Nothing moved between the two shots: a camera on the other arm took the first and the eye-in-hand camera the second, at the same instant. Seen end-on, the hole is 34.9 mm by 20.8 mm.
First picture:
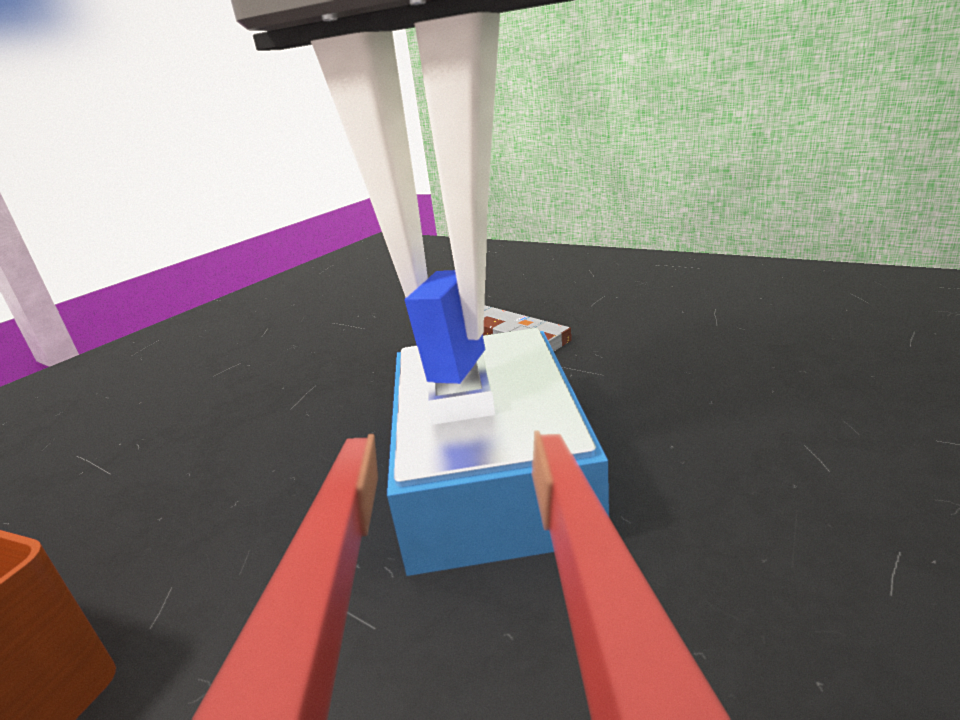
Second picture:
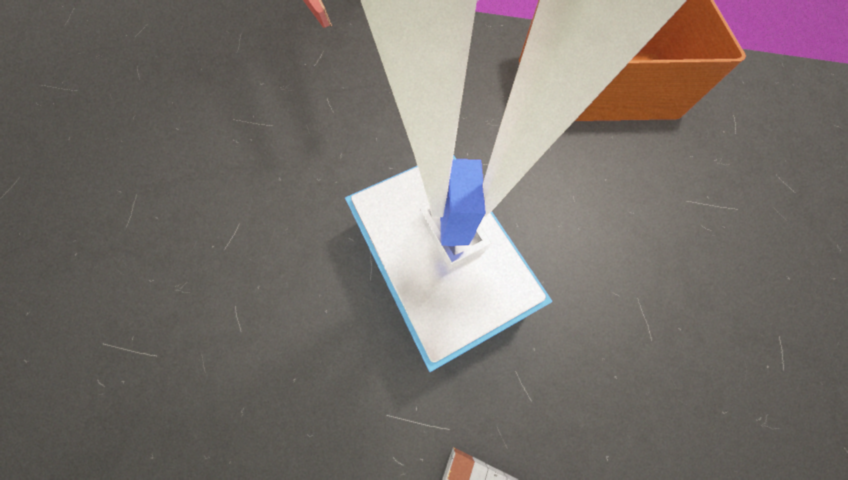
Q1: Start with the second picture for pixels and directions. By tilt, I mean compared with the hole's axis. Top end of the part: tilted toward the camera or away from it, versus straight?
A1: Away
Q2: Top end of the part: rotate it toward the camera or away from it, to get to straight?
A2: Toward
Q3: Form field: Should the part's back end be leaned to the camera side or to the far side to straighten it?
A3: The back end should be leaned 3° to the camera side.
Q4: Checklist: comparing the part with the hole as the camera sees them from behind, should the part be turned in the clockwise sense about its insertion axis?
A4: No
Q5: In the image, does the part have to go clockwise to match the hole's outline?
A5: No.
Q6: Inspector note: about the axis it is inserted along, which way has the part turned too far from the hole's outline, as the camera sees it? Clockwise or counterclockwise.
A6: clockwise
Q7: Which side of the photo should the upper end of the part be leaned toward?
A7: The left.
